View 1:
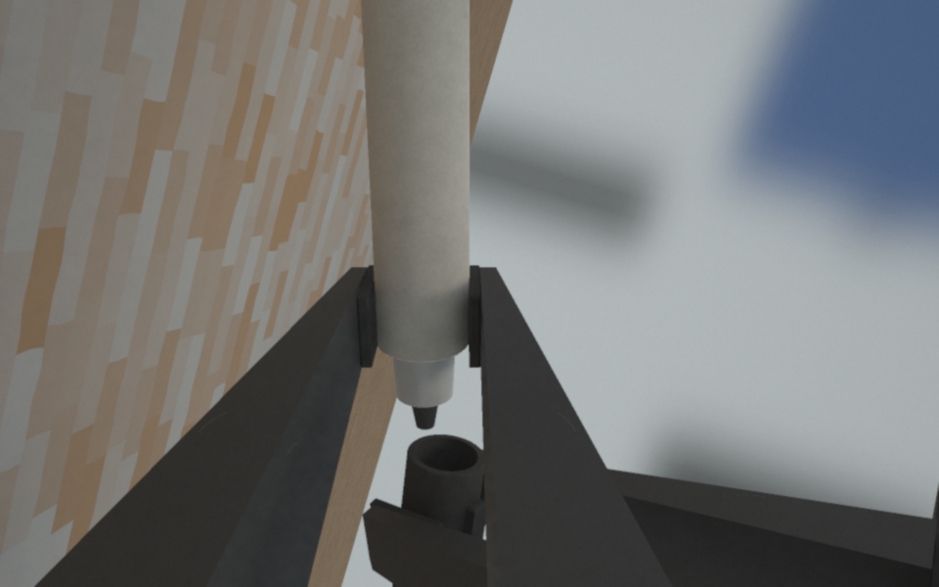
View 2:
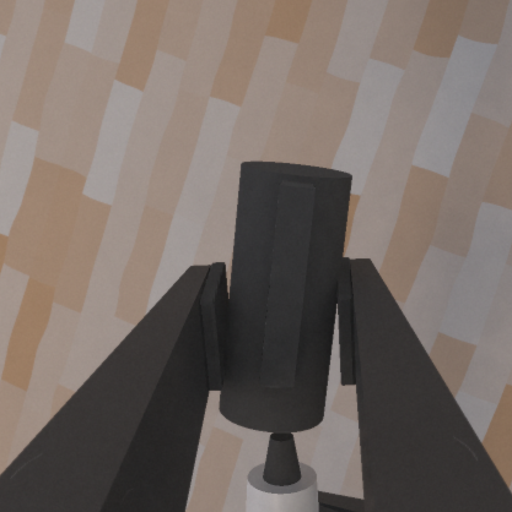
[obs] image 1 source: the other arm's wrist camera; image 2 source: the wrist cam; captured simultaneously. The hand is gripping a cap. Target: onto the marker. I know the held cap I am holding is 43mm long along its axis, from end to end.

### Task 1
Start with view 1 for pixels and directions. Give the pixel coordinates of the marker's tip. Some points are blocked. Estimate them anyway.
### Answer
[425, 425]
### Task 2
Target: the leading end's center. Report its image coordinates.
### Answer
[446, 453]
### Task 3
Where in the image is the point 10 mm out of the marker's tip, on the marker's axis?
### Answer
[426, 461]
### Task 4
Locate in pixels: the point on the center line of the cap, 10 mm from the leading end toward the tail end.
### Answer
[441, 490]
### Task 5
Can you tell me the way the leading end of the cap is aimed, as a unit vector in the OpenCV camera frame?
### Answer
[0.12, -0.94, -0.31]
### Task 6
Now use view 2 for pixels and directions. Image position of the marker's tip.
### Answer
[281, 435]
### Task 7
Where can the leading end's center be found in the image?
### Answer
[271, 413]
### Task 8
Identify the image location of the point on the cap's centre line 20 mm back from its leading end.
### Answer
[282, 303]
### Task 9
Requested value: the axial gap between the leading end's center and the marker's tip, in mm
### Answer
7
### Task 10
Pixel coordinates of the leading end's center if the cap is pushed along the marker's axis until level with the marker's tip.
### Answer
[271, 448]
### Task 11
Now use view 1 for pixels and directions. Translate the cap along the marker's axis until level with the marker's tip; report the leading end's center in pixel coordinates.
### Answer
[446, 428]
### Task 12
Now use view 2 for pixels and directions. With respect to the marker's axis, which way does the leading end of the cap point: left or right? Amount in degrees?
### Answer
6 deg left
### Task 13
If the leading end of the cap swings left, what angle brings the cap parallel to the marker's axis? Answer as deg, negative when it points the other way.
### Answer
-6
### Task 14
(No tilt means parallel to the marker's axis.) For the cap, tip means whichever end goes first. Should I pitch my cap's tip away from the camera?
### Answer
Yes.
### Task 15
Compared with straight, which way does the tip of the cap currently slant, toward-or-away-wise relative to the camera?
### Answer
Toward the camera
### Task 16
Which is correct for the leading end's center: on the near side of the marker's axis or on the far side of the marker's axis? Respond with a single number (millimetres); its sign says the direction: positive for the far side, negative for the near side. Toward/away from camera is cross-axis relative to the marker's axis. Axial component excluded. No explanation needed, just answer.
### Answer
-5
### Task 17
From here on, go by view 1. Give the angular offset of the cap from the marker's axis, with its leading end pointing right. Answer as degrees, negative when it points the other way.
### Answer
+7
